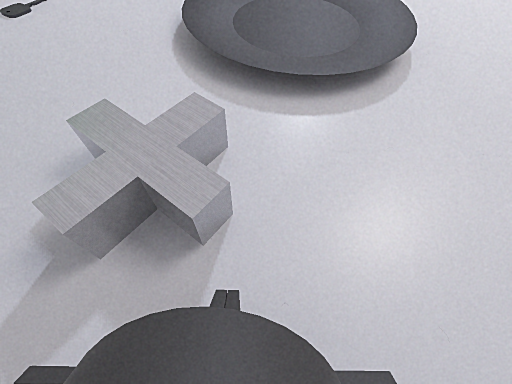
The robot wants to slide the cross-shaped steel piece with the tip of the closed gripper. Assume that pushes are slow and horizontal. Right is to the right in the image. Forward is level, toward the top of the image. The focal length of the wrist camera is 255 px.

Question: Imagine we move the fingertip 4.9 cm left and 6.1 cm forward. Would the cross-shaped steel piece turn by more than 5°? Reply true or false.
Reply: false
